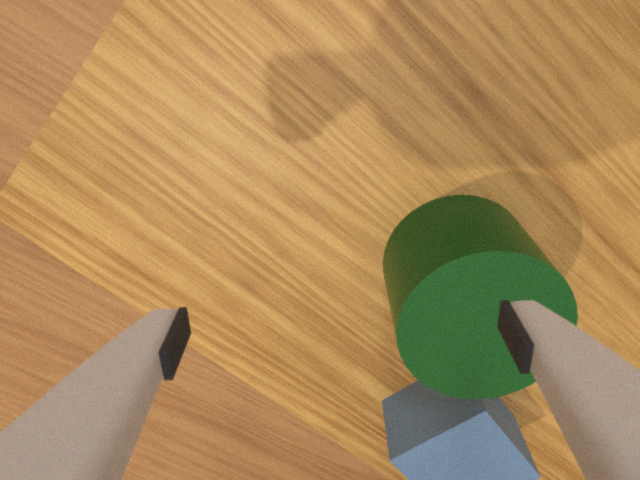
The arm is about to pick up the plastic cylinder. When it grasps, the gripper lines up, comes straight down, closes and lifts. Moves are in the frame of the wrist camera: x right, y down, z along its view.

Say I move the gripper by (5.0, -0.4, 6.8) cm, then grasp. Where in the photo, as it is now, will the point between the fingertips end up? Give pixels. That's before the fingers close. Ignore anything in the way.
(472, 278)

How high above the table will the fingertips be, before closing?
3.3 cm

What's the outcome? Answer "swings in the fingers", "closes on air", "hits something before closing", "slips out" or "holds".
holds
